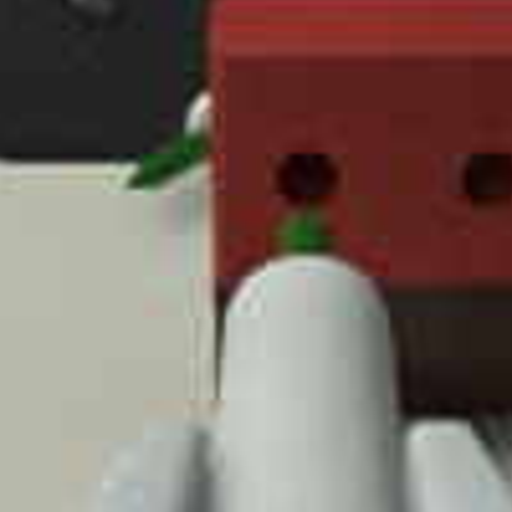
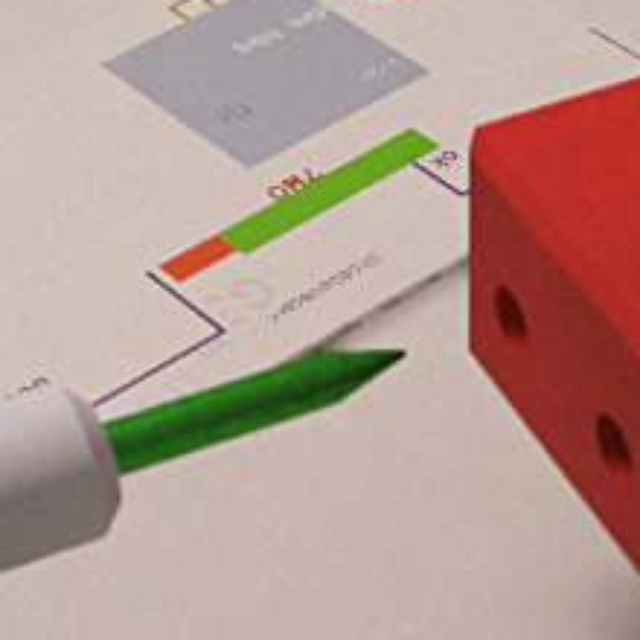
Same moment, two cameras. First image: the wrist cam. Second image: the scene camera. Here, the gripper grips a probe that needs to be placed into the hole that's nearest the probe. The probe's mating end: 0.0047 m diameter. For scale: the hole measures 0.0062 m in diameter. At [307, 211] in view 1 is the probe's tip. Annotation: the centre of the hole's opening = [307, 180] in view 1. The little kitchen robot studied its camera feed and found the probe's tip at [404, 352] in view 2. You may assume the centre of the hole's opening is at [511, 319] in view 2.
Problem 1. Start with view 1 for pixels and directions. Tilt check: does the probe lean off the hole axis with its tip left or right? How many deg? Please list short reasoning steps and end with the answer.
Tip at [307, 211]
50 mm back along its center line: [307, 444]
If it were straight, that would be at [309, 443]
The difference has a component of 1.8 px left
At about 14.14 px/mm, that's 1.8 / 14.14 = 0.1 mm
Its tail end leans asin(0.1 / 50) = 0° that way
=> 0°
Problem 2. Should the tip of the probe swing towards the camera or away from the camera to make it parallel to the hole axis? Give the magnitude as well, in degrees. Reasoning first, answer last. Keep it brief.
If it were straight, the probe would be seen about 19° from end-on
It's seen about 19° from end-on
Its tail end leans 19 - 19 = 0°
=> 0°
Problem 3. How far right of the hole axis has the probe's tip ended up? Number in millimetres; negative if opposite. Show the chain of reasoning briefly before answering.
Tip at [307, 211], hole at [307, 180]
Gap along the axis ≈ 10.1 mm
Pushed straight in, it lands at [306, 178]
Its miss has a component of 0.3 px left
Scale that way ≈ 10.14 px/mm
Offset = 0.3 / 10.14 = 0.0 mm
=> 0.0
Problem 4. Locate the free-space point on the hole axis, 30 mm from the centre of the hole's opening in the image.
[308, 290]
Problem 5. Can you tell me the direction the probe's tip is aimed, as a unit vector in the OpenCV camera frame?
[0.00, -0.40, 0.92]
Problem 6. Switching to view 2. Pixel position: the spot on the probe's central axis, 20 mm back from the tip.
[186, 425]
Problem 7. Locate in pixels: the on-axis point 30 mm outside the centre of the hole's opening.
[187, 426]
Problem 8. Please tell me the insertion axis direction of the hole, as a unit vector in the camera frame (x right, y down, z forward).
[0.91, -0.29, 0.30]
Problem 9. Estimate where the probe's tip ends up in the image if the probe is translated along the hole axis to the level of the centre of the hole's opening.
[511, 317]
